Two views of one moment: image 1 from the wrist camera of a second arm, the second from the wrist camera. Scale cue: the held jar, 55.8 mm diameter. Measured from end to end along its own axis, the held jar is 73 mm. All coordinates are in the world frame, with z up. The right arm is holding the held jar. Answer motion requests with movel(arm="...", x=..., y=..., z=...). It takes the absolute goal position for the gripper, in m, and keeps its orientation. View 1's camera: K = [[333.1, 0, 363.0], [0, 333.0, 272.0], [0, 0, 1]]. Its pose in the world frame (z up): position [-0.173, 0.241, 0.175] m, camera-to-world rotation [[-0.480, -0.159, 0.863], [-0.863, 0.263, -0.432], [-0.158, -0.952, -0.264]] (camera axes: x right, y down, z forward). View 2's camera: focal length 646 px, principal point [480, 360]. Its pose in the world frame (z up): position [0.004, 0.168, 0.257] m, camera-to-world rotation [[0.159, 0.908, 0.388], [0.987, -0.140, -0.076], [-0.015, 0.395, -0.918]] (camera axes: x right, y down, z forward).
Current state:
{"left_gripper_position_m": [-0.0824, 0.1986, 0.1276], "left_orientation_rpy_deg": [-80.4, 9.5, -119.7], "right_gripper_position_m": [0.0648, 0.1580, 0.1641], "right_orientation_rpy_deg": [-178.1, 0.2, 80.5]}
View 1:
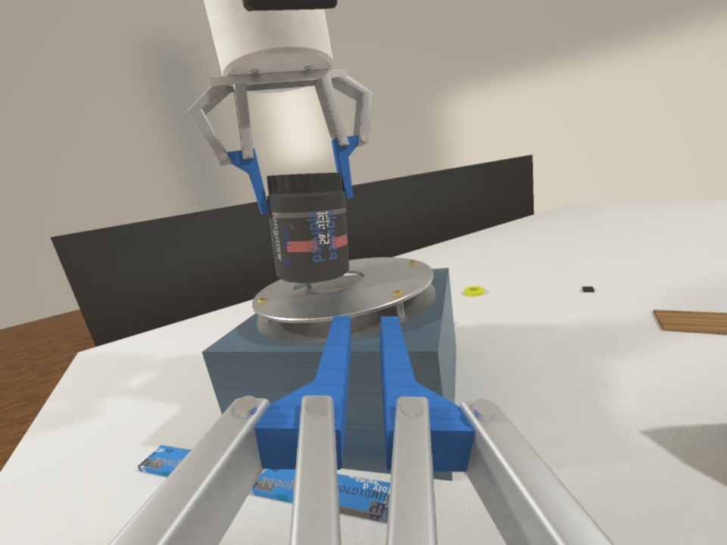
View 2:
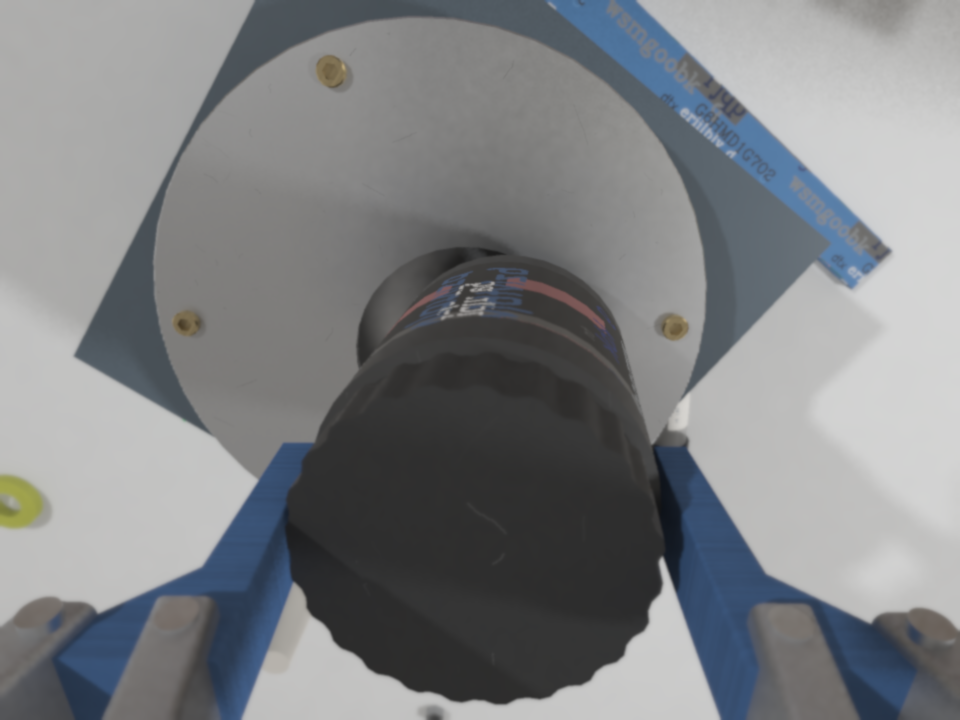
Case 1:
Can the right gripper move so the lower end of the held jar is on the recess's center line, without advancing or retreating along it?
movel(arm="right", x=0.0646, y=0.1472, z=0.1641)
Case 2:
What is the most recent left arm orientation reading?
[-80.4, 9.5, -119.7]
